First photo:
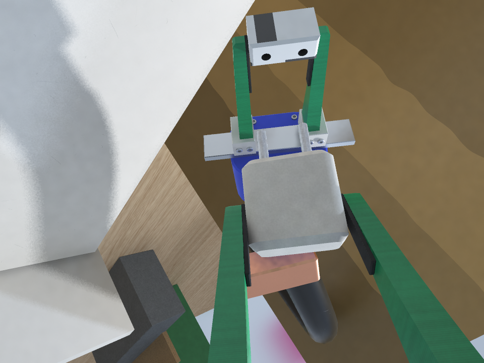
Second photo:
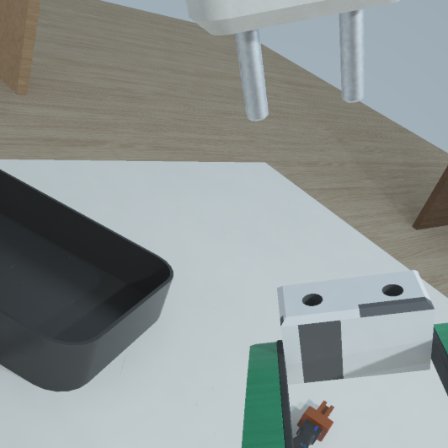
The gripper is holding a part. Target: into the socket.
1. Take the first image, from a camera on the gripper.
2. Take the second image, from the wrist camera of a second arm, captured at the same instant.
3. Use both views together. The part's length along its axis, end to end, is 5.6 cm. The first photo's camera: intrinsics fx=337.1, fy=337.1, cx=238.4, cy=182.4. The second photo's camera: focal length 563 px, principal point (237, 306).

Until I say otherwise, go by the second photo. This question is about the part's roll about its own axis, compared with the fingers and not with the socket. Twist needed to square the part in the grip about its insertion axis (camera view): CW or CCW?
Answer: CW

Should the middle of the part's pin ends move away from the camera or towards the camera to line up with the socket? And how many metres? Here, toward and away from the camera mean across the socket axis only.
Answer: 0.0020 m towards

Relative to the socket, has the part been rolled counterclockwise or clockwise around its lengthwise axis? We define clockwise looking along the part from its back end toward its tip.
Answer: Counterclockwise

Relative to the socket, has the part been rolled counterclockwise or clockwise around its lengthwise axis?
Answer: Counterclockwise

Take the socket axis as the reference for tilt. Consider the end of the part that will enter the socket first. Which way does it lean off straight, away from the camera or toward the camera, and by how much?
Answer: Away from the camera, 2°
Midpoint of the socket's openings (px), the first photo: (284, 54)
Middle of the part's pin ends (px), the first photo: (281, 127)
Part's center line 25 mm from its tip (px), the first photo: (288, 178)
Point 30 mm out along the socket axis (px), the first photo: (292, 103)
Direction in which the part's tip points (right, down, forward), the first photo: [-0.08, -0.93, 0.35]
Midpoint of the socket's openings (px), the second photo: (352, 295)
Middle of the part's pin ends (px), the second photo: (305, 108)
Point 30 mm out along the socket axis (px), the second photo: (348, 178)
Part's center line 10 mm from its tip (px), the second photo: (301, 55)
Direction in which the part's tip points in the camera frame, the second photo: [0.15, 0.77, 0.62]
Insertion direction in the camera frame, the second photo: [0.15, 0.79, 0.60]
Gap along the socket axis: 0.0447 m
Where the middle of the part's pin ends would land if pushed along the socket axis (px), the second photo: (318, 291)
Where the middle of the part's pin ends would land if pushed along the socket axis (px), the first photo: (269, 52)
